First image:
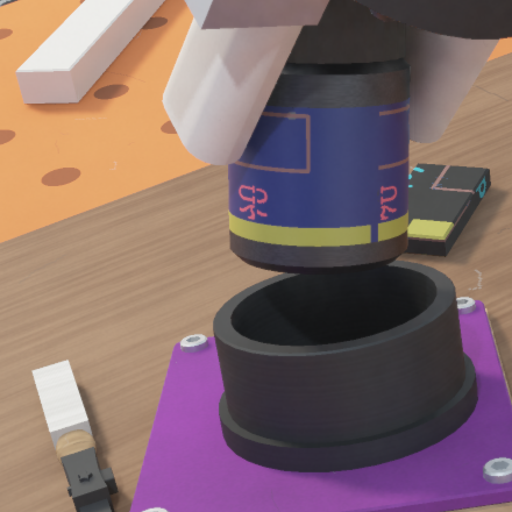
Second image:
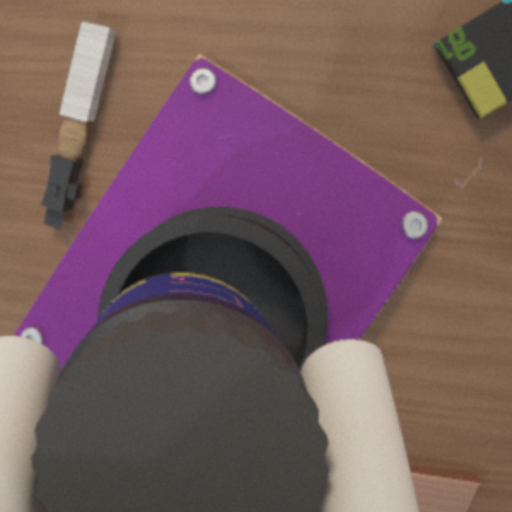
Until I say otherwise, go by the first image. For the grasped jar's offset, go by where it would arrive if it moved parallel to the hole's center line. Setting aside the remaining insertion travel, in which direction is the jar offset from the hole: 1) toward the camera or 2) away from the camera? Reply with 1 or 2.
1

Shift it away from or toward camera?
Away

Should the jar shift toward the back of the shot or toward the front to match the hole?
Toward the back

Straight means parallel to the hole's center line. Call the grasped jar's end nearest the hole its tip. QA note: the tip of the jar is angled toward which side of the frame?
Left

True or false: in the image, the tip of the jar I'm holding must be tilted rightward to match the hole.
True

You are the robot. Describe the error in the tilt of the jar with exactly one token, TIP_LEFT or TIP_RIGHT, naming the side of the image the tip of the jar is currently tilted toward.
TIP_LEFT

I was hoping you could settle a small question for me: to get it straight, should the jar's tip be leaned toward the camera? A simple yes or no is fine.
No

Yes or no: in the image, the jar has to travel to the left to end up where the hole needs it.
No
